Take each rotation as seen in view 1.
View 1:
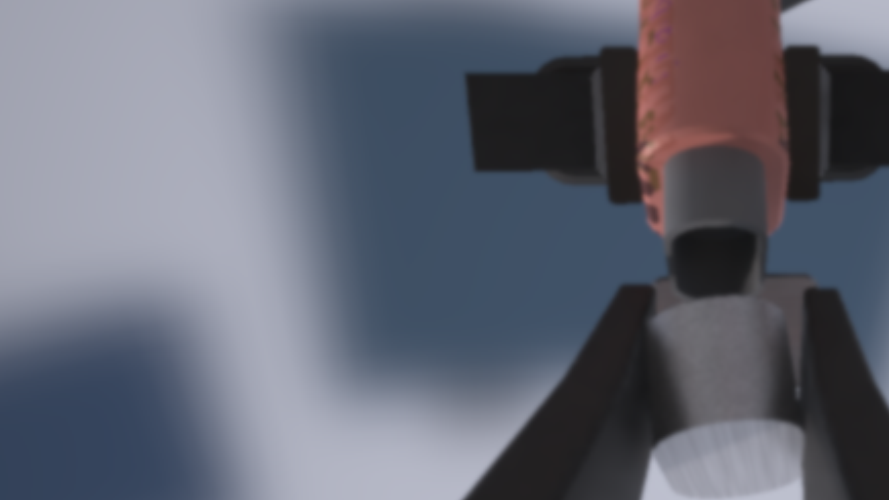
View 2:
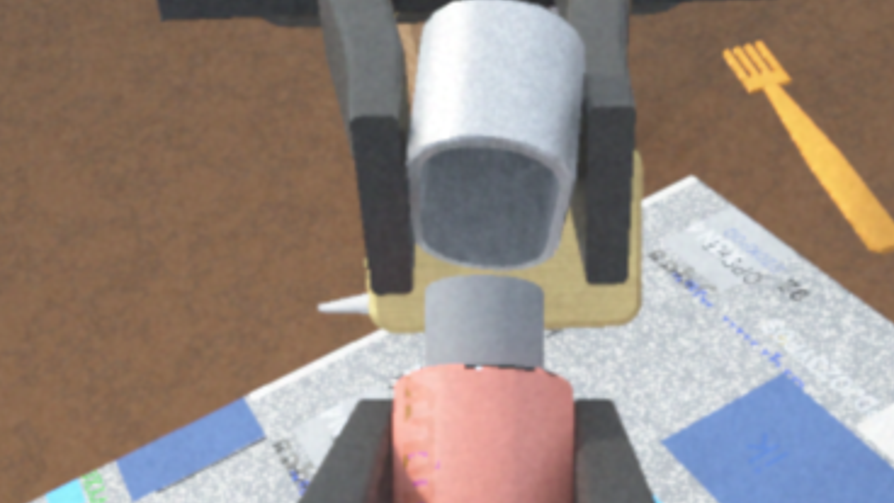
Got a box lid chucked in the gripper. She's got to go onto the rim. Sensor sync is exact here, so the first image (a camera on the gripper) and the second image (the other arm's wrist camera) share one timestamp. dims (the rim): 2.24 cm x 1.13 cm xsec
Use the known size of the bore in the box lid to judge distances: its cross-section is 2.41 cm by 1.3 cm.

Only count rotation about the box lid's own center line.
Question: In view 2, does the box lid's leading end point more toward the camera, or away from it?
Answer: Toward

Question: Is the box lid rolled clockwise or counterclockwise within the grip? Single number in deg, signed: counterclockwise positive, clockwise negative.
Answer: +4
